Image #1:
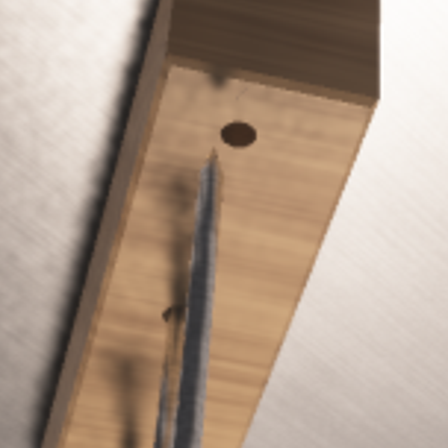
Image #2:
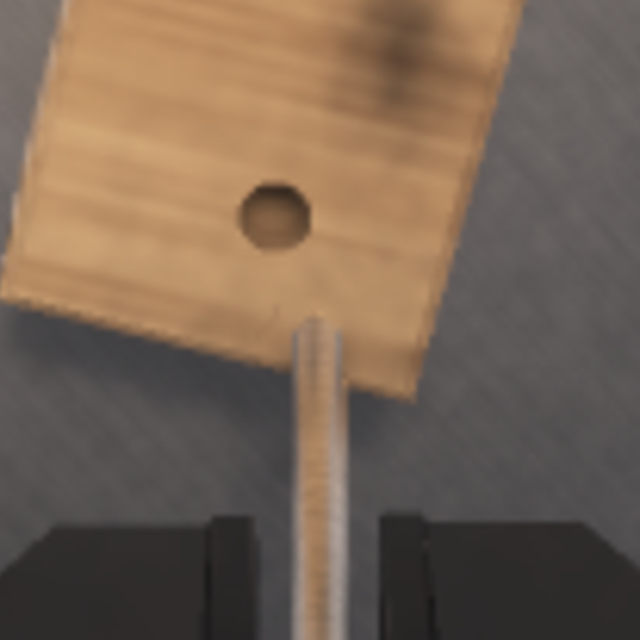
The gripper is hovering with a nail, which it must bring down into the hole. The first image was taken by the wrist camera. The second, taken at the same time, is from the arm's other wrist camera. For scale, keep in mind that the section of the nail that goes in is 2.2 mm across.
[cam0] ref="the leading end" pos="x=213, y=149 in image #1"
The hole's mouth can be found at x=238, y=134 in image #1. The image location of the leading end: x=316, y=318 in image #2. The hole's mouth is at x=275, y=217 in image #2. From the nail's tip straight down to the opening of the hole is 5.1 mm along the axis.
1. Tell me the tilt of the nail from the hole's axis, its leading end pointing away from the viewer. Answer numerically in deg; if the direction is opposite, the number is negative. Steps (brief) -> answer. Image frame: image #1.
If it were straight, the nail would be seen about 45° from end-on
It's seen about 47° from end-on
Its tail end leans 47 - 45 = 2° away from the viewer, so its leading end points toward the viewer
Answer: -2
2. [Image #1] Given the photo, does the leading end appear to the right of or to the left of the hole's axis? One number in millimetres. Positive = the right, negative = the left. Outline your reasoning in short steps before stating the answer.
Leading end at x=213, y=149, hole at x=238, y=134
Gap along the axis ≈ 5.1 mm
Pushed straight in, it lands at x=217, y=111
Its miss has a component of 23.1 px to the left
Scale that way ≈ 10.8 px/mm
Offset = 23.1 / 10.8 = 2.1 mm
Answer: -2.1
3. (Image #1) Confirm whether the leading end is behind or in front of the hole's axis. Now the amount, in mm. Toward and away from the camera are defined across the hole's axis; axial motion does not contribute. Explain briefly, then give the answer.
Image #1: leading end at x=213, y=149, hole at x=238, y=134
Image #2: leading end at x=316, y=318, hole at x=275, y=217
Let g be the gap along the axis, d the offset away from image #1's camera, and s the offset to the right in image #1
s ≈ -2.1 mm
In image #1 it looks 1.5 mm out along the axis: 0.7 g + 0.72 d + 0.01 s = 1.5
In image #2 it looks 4.5 mm out along the axis: 0.34 g - 0.94 d - 0.08 s = 4.5
Solving: g = 5.0 mm, d = -2.8 mm
Answer: In front, 2.8 mm
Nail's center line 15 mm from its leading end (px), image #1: x=202, y=278
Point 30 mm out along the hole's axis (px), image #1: x=216, y=387
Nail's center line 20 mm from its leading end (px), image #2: x=318, y=478
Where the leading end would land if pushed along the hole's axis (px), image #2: x=315, y=278
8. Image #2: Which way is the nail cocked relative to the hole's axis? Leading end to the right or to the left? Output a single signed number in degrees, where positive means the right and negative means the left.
0
